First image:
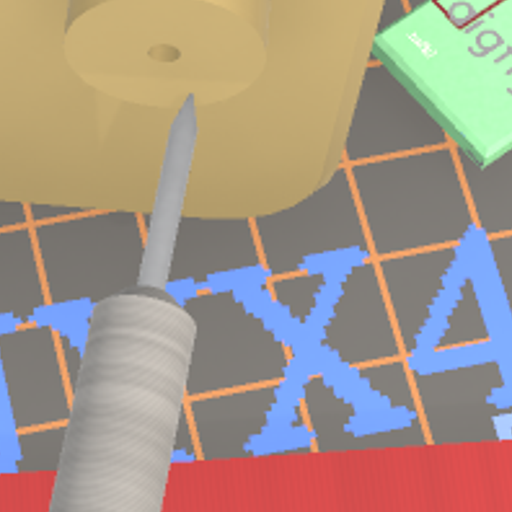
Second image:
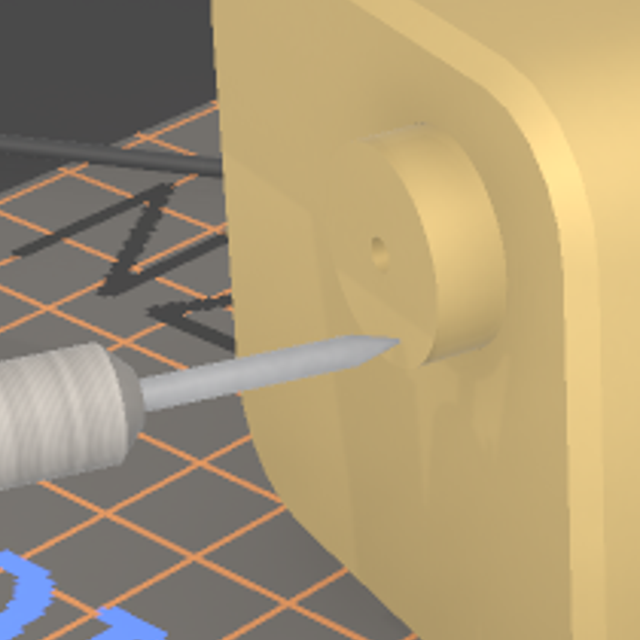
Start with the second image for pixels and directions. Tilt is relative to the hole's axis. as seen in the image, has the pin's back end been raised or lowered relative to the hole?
it's been raised.
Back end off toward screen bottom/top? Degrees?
Toward screen top, 4°
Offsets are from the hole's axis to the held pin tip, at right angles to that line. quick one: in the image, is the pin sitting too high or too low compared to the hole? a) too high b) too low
b
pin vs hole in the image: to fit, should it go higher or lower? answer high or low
high
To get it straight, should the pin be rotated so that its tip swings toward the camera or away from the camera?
Away from the camera
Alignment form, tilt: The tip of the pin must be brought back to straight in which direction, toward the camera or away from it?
The tip must be brought back 4° away from the camera.
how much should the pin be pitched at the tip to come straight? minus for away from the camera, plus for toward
-4°
